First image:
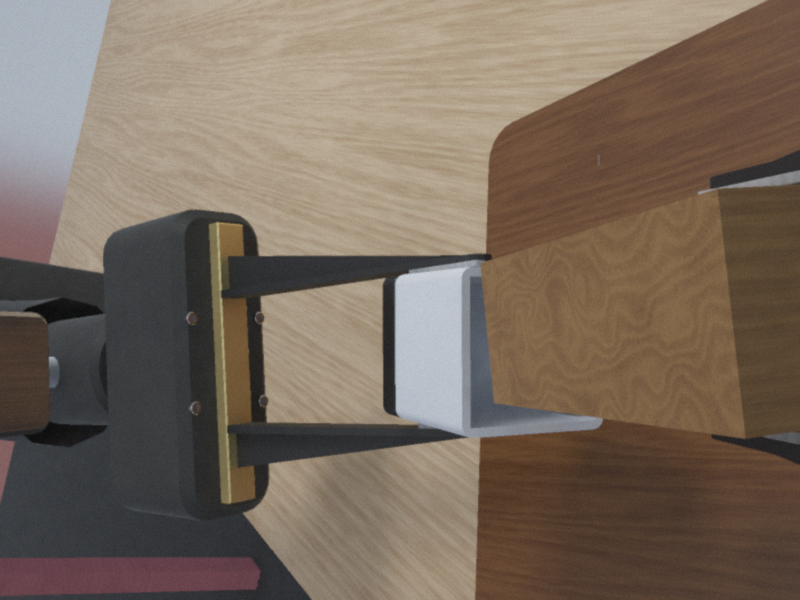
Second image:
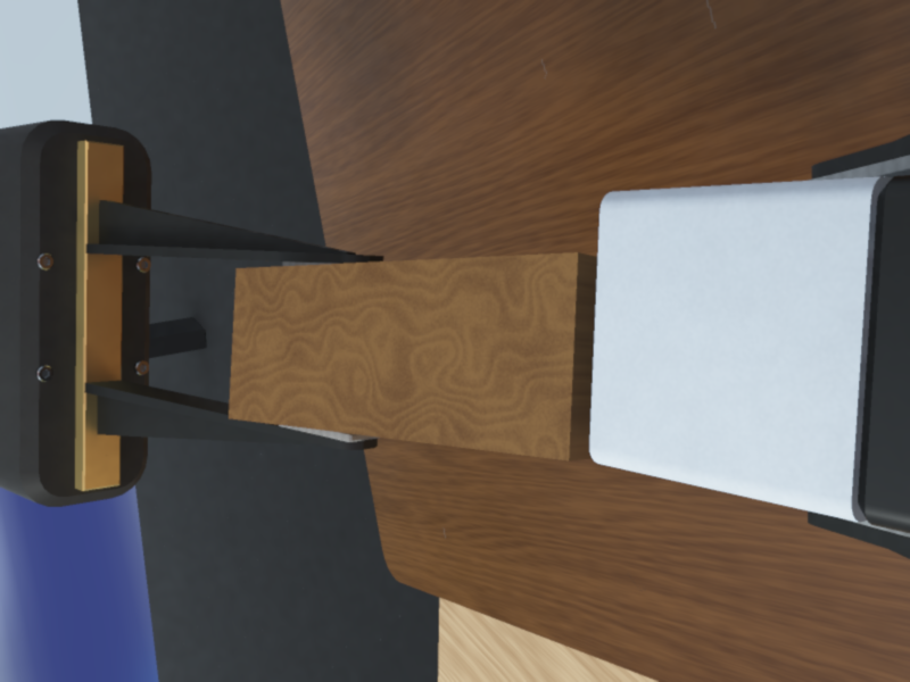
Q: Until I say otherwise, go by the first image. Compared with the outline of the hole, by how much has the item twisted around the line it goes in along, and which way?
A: Anticlockwise, 4°.
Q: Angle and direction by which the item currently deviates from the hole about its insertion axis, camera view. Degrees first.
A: 4° counterclockwise
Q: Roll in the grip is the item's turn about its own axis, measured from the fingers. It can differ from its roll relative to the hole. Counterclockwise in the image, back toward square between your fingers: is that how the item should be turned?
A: No
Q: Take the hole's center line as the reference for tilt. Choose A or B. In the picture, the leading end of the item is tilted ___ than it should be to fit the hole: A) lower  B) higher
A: A
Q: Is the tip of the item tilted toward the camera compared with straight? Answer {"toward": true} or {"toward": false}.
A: {"toward": false}
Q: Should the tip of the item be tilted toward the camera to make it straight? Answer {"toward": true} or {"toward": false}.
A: {"toward": true}
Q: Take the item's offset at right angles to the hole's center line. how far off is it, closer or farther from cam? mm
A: closer, 1.7 mm
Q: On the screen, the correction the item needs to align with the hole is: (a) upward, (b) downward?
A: (b) downward
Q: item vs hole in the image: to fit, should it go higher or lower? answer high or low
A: low
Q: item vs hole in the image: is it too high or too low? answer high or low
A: high
